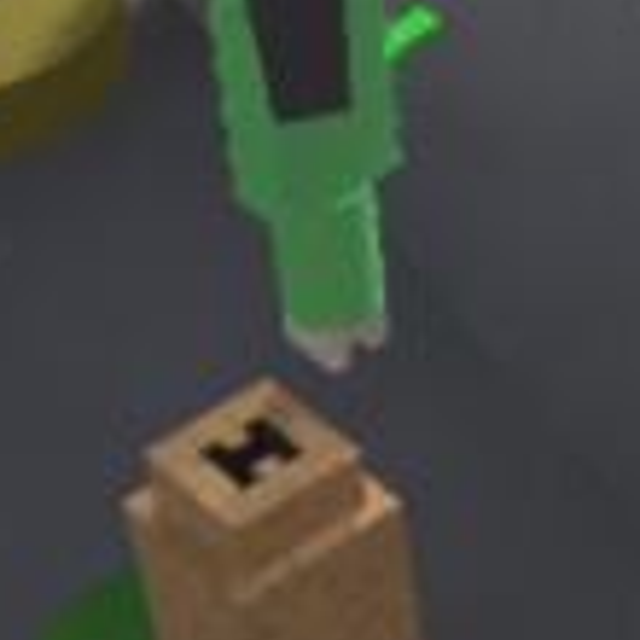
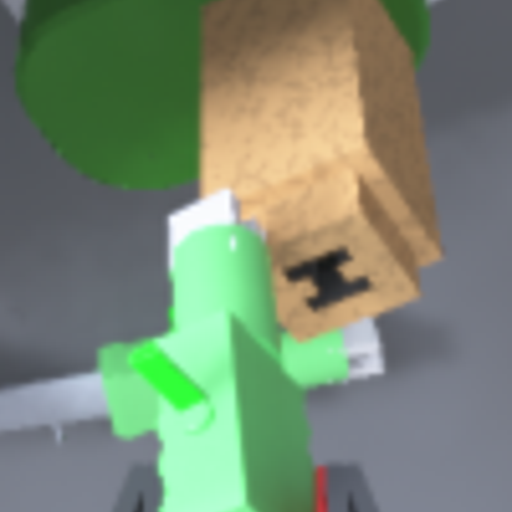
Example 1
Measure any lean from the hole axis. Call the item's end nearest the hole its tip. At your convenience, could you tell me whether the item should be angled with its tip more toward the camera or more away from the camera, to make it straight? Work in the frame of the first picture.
Toward
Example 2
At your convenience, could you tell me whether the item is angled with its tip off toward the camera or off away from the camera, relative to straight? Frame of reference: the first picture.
Away
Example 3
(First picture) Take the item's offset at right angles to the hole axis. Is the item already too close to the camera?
No
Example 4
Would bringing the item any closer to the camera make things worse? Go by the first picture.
No
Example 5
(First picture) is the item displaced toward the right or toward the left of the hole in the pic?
toward the right
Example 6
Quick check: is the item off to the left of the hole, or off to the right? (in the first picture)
It's off to the right.
